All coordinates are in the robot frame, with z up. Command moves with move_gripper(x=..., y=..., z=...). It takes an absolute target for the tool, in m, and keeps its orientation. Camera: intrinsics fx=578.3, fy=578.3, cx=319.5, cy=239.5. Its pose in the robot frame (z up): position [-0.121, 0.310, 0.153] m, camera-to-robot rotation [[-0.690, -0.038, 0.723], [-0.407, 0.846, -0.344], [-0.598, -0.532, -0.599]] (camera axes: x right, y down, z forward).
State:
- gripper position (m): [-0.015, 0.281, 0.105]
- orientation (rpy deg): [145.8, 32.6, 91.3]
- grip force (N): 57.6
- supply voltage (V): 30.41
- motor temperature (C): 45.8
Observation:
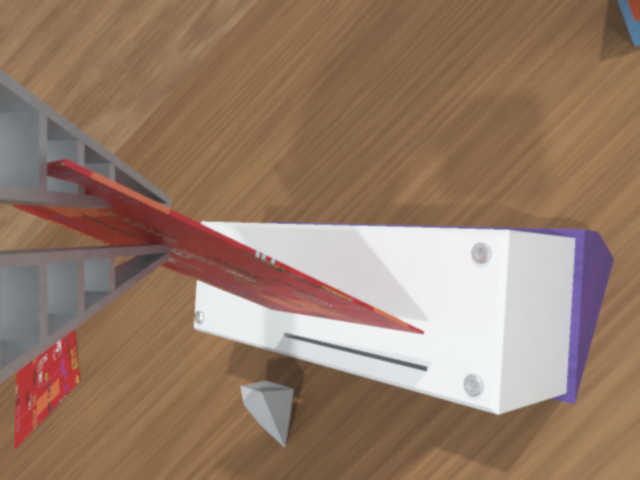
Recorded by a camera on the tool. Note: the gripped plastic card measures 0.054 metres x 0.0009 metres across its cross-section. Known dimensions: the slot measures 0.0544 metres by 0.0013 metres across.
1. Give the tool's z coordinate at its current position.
0.105
